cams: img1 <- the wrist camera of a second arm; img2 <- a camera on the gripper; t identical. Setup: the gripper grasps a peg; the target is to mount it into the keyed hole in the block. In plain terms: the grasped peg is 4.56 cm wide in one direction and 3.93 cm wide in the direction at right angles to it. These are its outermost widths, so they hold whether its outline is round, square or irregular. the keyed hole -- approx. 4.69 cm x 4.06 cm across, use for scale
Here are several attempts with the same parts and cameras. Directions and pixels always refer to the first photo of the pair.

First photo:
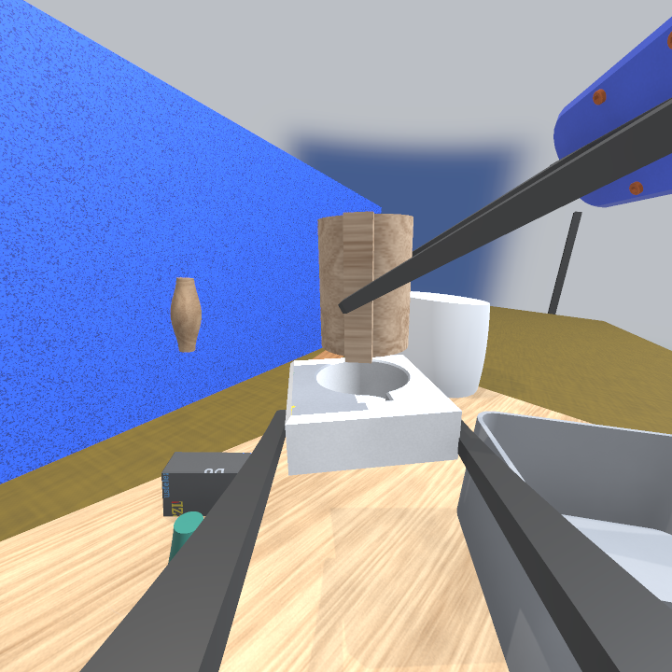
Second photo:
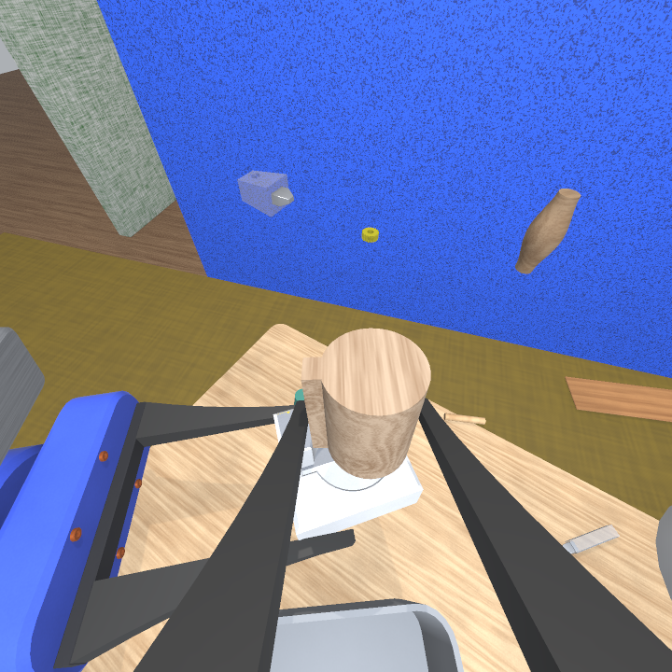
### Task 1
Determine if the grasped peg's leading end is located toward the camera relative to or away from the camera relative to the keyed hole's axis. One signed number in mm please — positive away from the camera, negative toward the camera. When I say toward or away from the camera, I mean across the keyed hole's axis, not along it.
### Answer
7.4
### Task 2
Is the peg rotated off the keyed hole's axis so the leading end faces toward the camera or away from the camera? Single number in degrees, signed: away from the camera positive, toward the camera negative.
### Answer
0
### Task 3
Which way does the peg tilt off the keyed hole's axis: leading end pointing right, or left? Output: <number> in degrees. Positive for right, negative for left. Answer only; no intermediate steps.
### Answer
0

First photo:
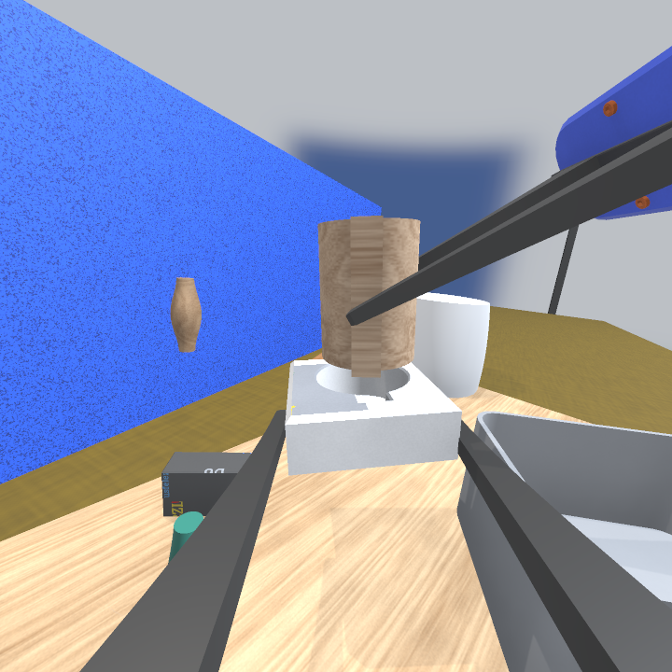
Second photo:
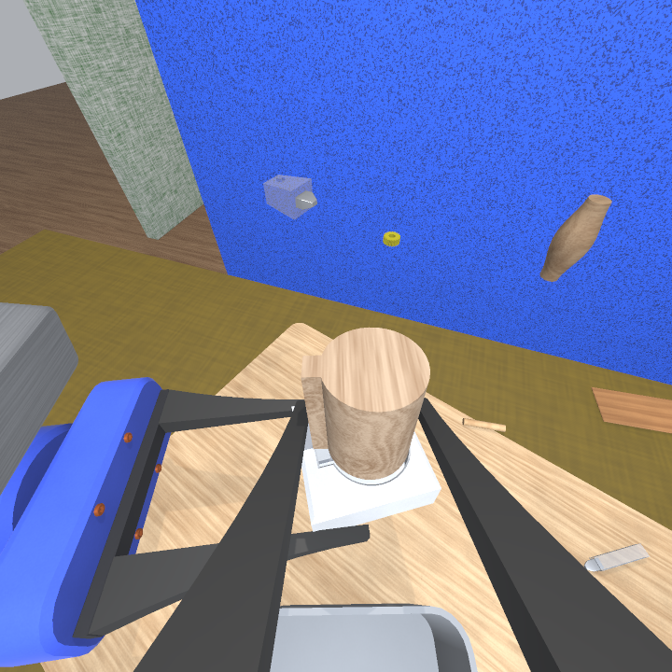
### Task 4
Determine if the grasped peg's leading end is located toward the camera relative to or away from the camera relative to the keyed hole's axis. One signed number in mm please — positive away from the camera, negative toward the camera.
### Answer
-1.2
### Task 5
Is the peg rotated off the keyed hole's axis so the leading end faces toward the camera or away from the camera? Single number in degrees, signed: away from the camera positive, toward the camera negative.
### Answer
0
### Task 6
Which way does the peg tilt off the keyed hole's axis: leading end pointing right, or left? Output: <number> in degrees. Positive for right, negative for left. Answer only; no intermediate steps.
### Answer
0

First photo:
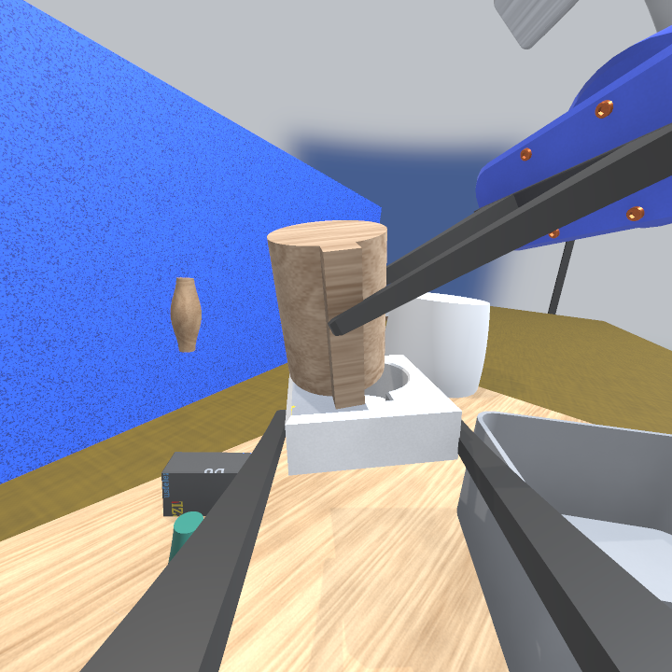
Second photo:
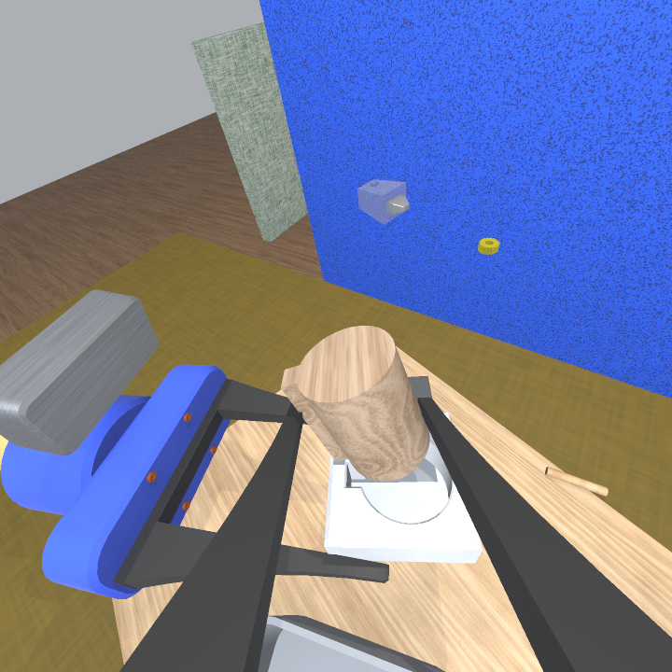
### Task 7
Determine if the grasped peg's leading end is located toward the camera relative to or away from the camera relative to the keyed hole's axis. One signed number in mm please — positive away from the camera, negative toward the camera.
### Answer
-8.6
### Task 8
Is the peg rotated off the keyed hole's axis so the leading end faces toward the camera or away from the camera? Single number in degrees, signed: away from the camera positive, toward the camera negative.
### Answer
15
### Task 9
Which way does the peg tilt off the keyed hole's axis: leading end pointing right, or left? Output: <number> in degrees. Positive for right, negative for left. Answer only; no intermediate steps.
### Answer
2

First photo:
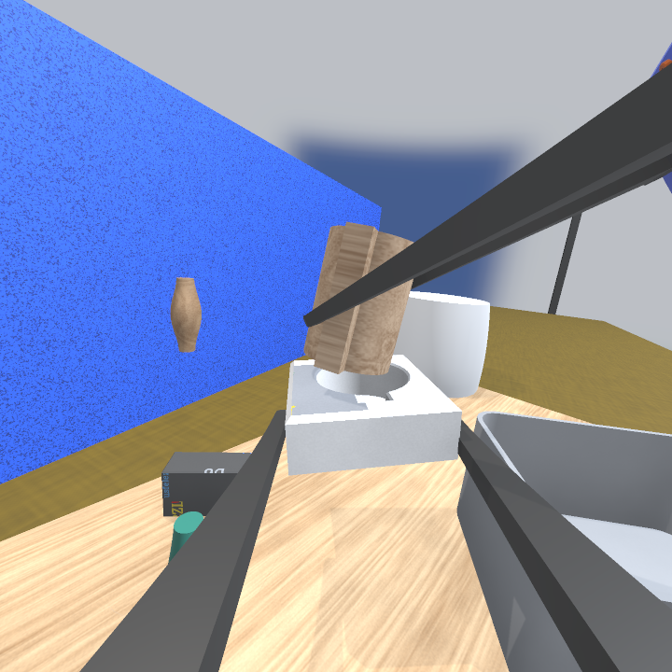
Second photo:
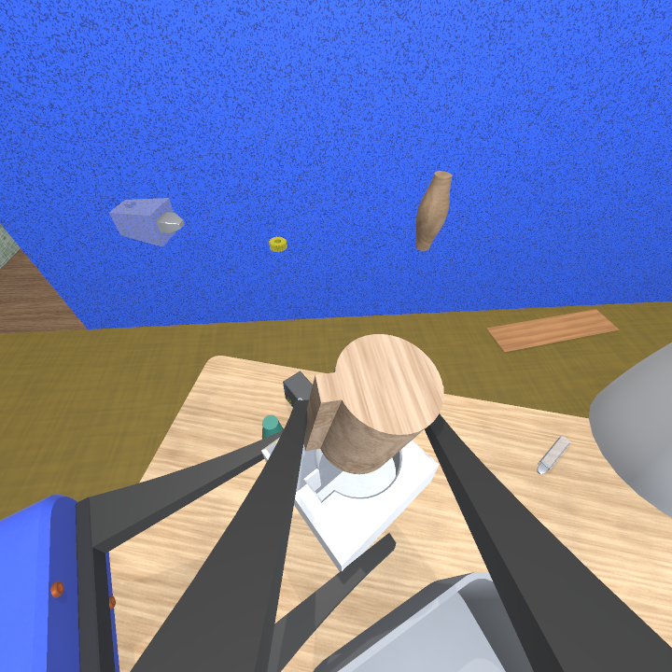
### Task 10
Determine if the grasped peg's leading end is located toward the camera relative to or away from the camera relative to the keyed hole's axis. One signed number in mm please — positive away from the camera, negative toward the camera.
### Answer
3.3
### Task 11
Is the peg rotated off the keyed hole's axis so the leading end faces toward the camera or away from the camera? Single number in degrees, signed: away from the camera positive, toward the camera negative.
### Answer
-5
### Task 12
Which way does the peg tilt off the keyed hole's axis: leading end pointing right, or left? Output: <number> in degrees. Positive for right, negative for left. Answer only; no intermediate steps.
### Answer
-14
